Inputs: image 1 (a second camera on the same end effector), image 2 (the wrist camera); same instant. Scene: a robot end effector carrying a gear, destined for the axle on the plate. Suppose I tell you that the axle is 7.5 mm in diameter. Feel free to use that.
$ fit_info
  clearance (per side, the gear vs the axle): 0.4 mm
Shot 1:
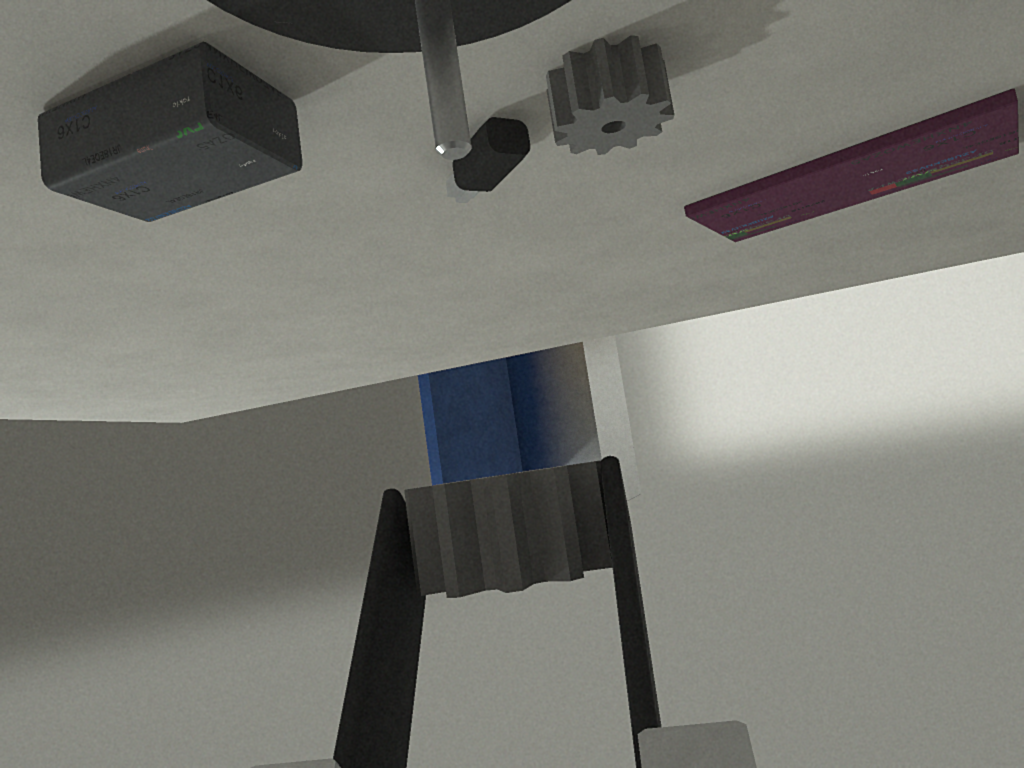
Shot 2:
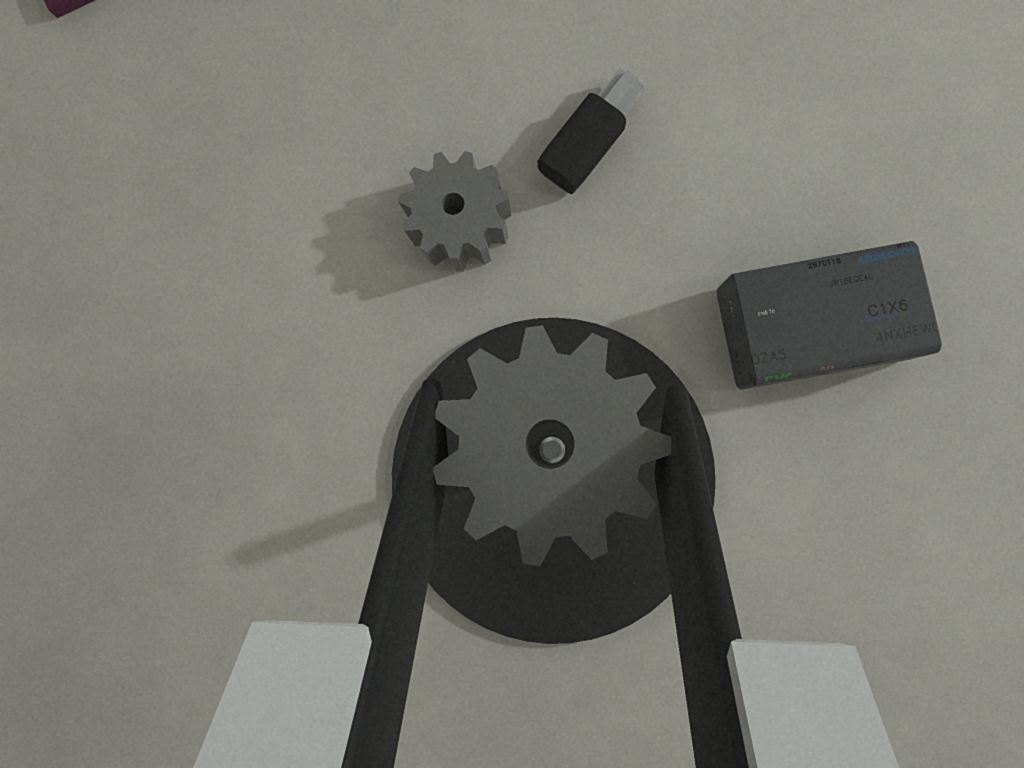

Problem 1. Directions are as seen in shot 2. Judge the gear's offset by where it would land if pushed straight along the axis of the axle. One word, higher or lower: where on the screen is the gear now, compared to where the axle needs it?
higher
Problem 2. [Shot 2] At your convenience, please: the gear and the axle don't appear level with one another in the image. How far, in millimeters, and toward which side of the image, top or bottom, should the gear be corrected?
Toward the bottom, 1.3 mm
